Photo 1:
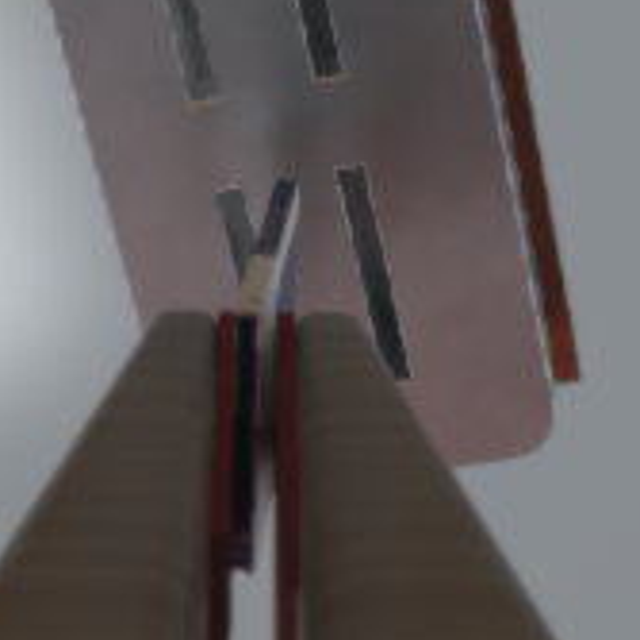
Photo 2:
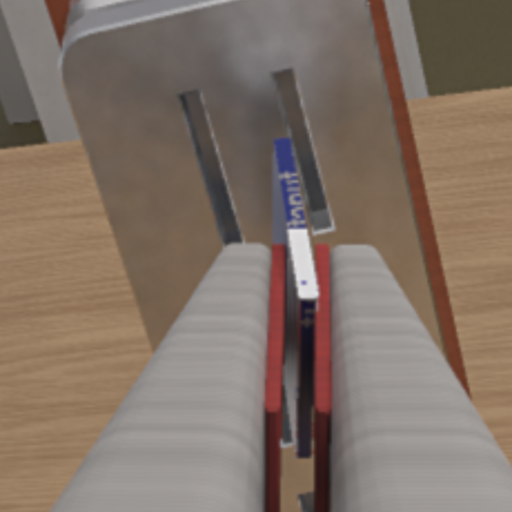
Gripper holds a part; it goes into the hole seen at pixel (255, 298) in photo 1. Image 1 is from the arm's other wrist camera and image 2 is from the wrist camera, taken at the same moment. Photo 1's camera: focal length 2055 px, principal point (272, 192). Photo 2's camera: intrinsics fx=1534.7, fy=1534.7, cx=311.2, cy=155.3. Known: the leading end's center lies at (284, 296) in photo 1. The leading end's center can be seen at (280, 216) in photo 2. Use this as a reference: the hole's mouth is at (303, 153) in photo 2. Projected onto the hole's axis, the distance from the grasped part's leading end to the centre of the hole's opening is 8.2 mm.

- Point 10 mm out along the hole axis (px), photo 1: (247, 347)
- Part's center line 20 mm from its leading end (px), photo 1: (261, 384)
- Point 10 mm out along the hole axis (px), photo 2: (308, 190)
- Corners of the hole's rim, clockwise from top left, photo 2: (272, 74), (292, 69), (332, 228), (314, 232)
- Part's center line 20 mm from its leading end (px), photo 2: (295, 313)
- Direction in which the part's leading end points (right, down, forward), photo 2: [-0.11, -0.54, 0.83]
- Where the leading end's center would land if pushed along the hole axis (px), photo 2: (277, 185)
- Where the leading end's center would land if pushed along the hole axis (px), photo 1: (289, 258)

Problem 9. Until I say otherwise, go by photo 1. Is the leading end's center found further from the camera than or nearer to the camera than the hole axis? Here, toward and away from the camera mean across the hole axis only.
Nearer

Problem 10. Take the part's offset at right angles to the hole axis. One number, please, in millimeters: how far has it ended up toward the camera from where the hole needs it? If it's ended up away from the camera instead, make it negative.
+5 mm

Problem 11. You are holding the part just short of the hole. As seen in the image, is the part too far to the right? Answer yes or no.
Yes

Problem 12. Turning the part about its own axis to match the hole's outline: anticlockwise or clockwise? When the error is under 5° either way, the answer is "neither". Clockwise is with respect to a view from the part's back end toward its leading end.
Anticlockwise

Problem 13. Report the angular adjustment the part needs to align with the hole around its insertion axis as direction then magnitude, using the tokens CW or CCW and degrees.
CCW 13.6

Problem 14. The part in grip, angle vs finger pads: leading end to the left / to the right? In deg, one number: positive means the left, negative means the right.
-6.3

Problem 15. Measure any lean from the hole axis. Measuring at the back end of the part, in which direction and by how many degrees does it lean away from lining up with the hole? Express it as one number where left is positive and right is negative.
+3.2°

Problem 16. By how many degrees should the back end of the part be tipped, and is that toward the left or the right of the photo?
3.2°, toward the right.

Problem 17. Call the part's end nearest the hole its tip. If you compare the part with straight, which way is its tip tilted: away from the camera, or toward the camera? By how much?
Away from the camera, 5.1 degrees

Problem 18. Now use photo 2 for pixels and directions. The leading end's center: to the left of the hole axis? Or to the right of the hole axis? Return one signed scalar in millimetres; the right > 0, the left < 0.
-4

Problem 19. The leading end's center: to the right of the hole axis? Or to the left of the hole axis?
Left

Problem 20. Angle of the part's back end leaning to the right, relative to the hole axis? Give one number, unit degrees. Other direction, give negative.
2.0

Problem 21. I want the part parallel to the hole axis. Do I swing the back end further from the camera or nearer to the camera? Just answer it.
Nearer

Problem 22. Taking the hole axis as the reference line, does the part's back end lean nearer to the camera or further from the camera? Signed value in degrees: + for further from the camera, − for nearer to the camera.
5.6
